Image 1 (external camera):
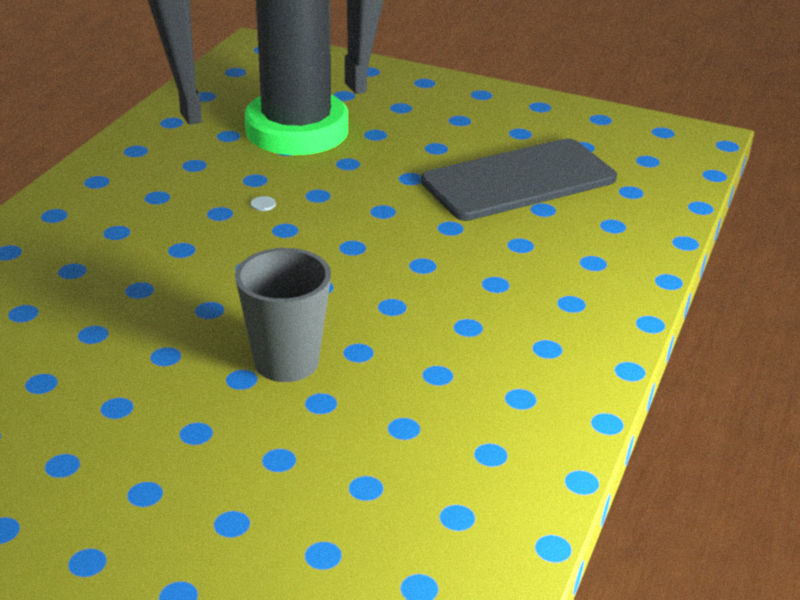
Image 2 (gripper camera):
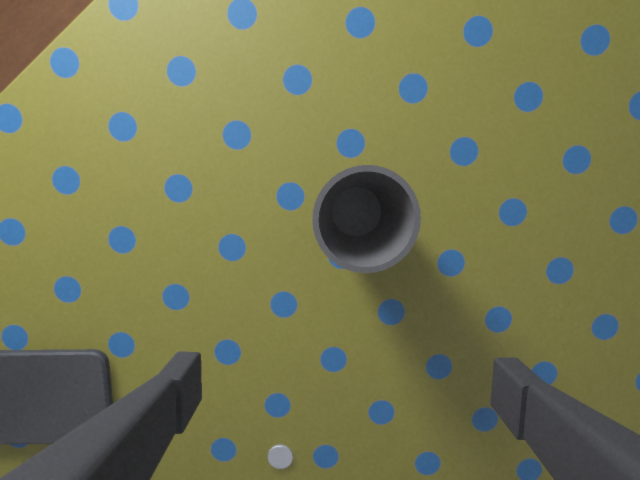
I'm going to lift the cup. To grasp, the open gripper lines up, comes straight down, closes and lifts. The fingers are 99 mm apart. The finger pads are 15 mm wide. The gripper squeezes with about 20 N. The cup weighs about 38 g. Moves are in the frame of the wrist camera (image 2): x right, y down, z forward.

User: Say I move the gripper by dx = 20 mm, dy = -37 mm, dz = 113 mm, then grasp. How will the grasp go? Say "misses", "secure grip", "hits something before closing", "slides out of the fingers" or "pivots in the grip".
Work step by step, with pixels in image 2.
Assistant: Open fingertips: (286, 255) and (446, 258)
Their height above the table: 48 mm
Way in: clear.
The fingers overlap it by 22 mm from their tips.
They meet a corner or a slope.
That's too steep for friction to hold.
Answer: slides out of the fingers

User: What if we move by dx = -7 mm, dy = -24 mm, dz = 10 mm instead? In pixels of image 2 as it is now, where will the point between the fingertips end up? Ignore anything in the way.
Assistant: (325, 304)

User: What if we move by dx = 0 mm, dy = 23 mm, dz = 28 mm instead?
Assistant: (342, 411)

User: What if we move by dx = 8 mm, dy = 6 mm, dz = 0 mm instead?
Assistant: (368, 396)
